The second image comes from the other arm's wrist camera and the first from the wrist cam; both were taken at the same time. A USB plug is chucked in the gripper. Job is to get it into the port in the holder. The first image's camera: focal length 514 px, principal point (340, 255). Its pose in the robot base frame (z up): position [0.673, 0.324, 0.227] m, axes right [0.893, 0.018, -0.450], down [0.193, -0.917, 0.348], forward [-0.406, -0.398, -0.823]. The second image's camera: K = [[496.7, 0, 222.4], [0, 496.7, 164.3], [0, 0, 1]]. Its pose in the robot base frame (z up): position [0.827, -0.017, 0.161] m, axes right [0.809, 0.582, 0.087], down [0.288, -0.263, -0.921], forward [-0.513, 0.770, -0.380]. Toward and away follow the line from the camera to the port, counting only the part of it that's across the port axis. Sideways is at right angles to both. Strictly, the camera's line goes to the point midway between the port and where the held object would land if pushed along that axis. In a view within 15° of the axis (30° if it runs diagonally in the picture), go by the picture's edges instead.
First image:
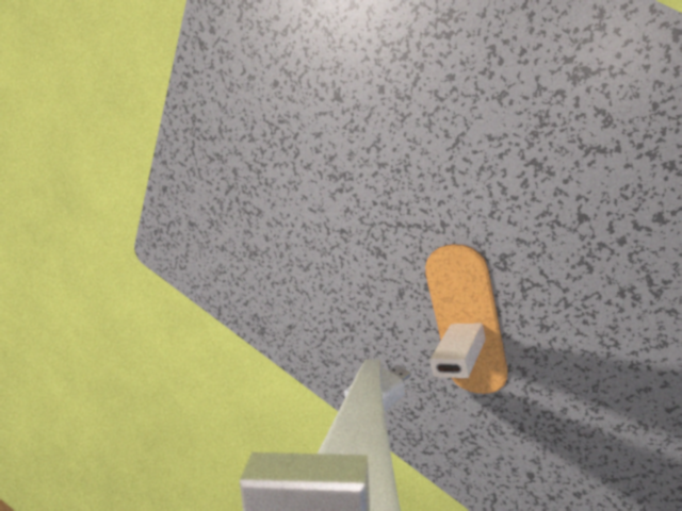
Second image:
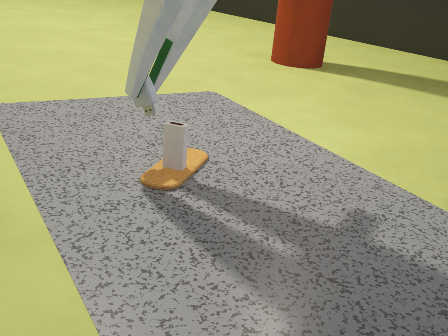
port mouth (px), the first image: (448, 368)
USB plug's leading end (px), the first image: (403, 370)
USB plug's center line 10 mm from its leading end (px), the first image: (385, 383)
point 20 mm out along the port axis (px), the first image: (432, 399)
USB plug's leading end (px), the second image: (151, 115)
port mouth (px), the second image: (176, 123)
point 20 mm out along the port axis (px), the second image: (178, 92)
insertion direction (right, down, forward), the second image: [-0.09, 0.92, 0.38]
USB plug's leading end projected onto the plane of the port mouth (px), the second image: (151, 118)
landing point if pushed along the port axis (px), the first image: (405, 366)
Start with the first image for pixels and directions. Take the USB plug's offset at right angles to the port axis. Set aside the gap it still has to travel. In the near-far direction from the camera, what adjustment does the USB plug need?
Move it nearer the camera.
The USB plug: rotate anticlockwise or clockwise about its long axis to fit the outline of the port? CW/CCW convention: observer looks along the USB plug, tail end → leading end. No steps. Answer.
anticlockwise
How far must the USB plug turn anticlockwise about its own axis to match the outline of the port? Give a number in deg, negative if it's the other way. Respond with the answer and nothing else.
11
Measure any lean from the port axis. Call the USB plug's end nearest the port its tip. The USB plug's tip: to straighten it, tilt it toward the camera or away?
Away, by 17°.
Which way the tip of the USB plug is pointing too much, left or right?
It points too much to the right.
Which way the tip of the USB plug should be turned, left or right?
It should be turned to the left.
